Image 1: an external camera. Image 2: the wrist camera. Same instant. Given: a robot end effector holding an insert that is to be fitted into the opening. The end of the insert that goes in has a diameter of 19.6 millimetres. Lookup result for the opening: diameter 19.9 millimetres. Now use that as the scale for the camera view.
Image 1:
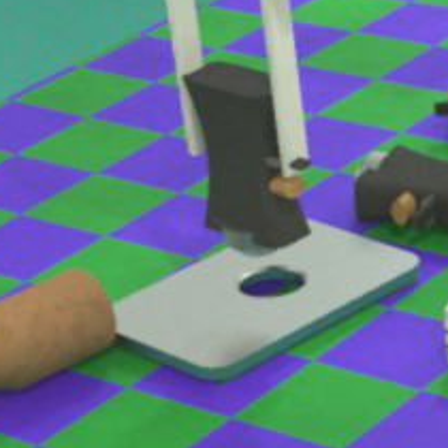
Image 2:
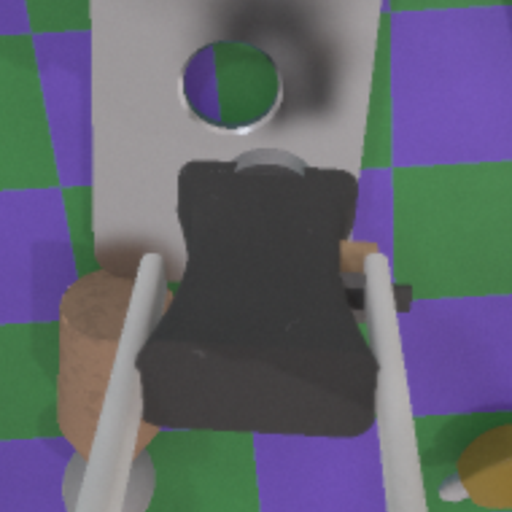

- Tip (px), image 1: x=259, y=248
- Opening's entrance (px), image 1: x=271, y=281
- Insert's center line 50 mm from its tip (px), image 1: x=237, y=85
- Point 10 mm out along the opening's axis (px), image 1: x=268, y=251
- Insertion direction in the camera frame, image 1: [0.08, 0.87, 0.50]
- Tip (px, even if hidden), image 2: x=268, y=181
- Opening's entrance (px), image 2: x=230, y=88
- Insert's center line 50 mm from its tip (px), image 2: x=257, y=379
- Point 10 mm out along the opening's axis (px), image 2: x=228, y=110
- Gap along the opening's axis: 17.4 mm
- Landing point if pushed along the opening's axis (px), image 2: x=269, y=137
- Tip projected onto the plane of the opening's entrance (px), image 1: x=265, y=302

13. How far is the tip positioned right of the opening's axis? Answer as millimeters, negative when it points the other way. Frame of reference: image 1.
-2.4

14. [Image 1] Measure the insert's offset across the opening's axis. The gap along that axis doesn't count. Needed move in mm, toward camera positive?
-13.7 mm

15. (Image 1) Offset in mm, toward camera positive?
13.7 mm

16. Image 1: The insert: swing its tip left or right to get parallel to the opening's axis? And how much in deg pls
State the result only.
Left, 1 degree
